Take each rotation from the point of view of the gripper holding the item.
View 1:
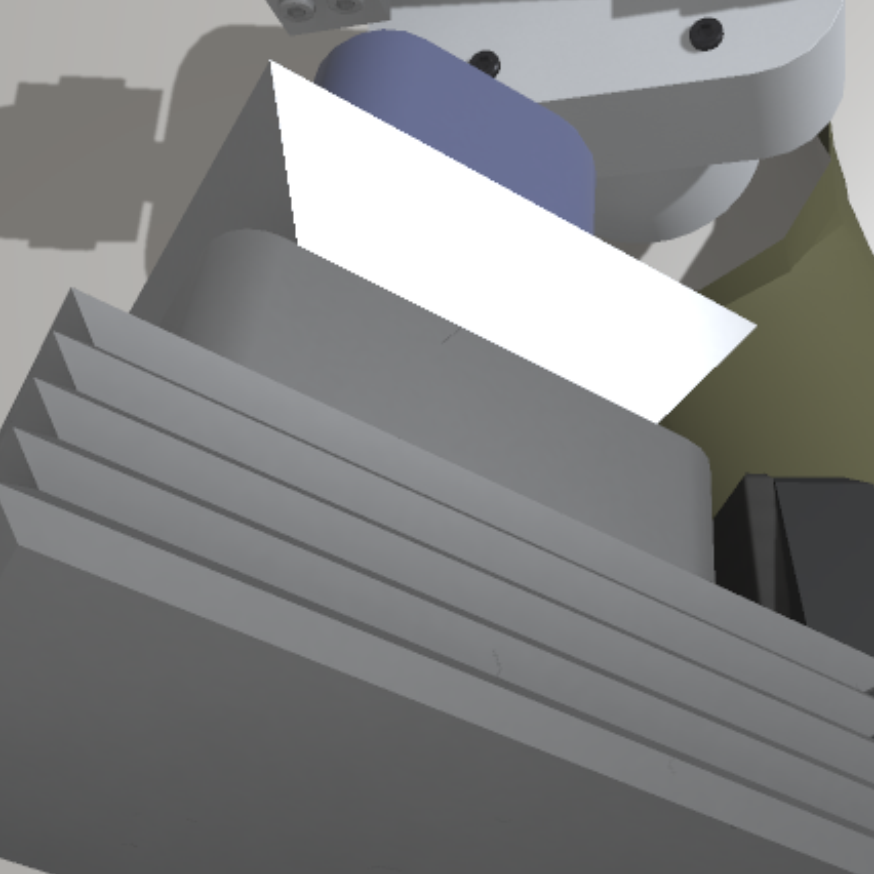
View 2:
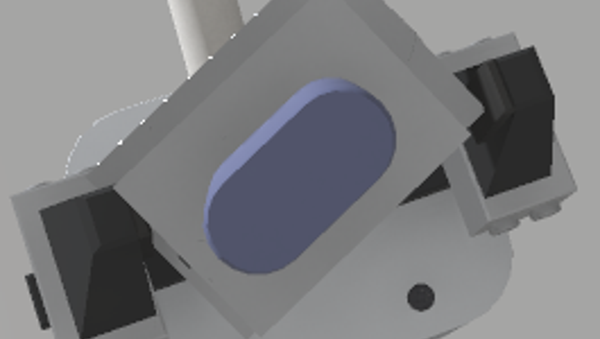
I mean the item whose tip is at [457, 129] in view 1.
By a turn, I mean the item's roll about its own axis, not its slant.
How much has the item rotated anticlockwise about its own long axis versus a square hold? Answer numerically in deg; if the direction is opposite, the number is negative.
-26
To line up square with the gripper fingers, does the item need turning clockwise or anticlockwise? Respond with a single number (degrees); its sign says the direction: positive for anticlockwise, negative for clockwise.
26
